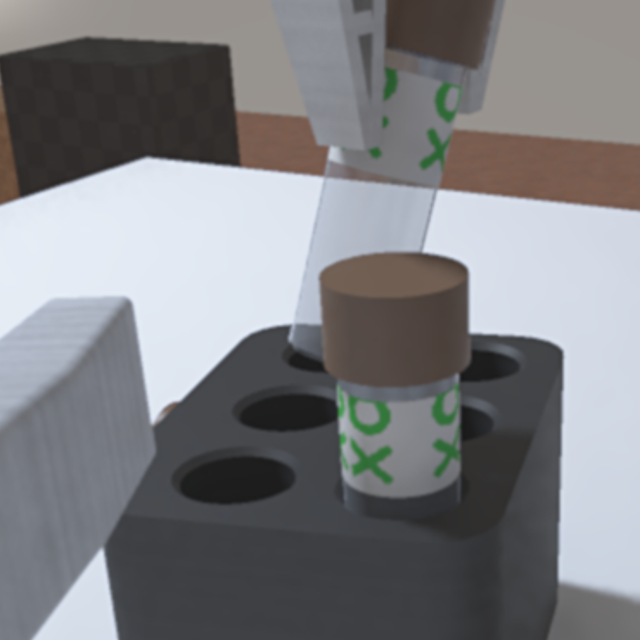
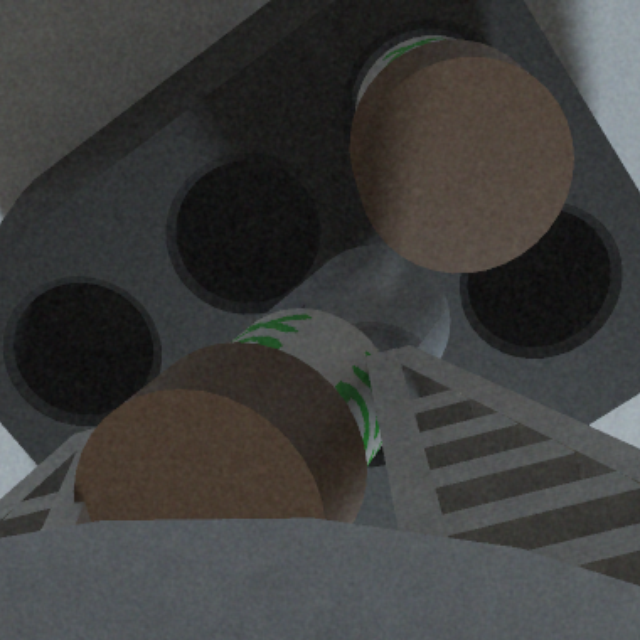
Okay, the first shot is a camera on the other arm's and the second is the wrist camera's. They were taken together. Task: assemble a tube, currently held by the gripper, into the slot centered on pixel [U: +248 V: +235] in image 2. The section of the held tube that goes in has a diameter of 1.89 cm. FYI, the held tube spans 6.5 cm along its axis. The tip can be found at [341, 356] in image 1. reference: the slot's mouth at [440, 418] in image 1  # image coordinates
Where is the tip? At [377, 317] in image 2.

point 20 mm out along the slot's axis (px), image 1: [438, 313]
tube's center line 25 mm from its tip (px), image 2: [324, 376]
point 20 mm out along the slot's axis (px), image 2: [246, 278]
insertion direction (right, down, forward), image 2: [0.00, -0.42, 0.91]
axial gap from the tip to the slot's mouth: 14.6 mm
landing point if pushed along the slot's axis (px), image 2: [369, 283]
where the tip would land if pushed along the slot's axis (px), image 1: [346, 433]

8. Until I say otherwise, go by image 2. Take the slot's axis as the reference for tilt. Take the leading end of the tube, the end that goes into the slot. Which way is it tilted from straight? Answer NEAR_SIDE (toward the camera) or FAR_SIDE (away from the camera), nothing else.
FAR_SIDE

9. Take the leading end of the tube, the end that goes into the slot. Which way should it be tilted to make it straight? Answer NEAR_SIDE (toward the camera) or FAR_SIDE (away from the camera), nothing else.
NEAR_SIDE

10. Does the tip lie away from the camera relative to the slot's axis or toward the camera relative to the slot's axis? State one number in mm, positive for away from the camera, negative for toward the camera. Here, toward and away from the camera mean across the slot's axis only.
8.7

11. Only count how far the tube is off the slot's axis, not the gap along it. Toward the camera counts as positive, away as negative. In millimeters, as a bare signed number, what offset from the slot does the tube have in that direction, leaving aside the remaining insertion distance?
-8.7
